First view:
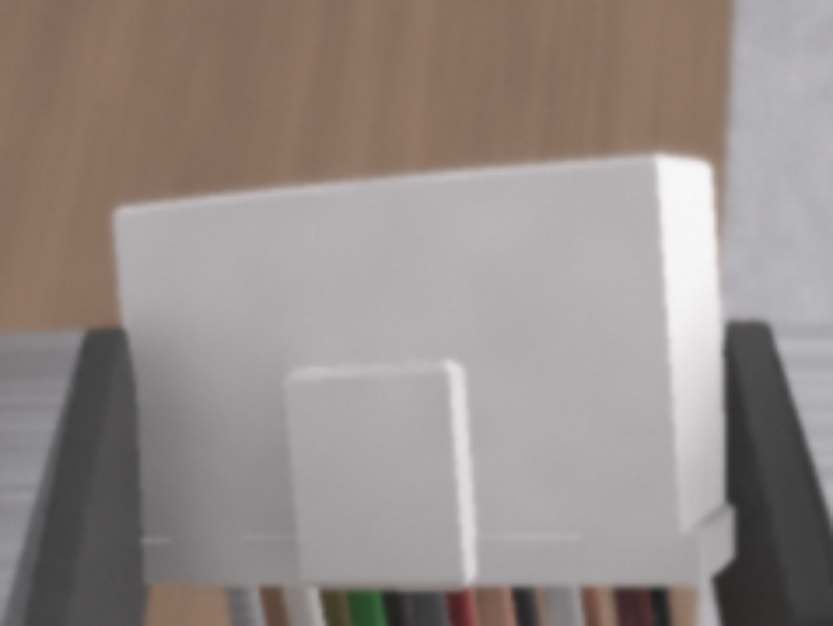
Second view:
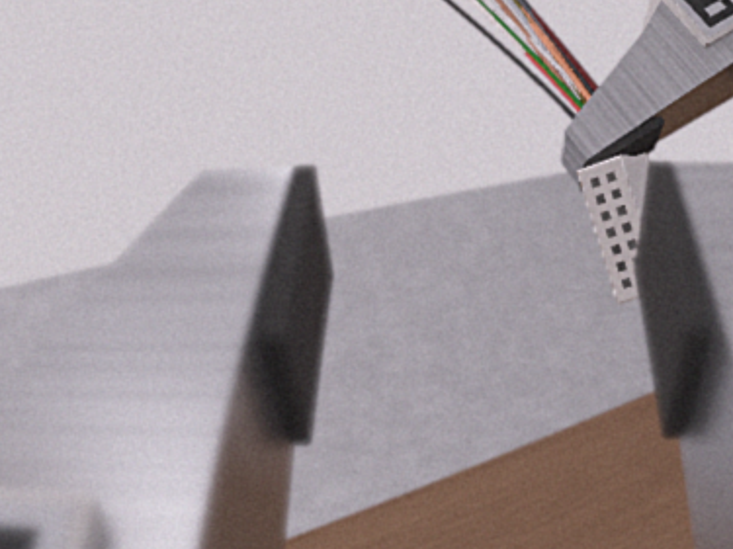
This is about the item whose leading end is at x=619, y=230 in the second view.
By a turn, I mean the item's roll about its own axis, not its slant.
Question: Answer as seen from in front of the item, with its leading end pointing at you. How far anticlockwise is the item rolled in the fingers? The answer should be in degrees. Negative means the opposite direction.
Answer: -23

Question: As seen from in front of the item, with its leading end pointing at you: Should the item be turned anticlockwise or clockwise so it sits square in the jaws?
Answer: anticlockwise

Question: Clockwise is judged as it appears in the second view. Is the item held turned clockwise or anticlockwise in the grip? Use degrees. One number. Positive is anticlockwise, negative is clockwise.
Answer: -23
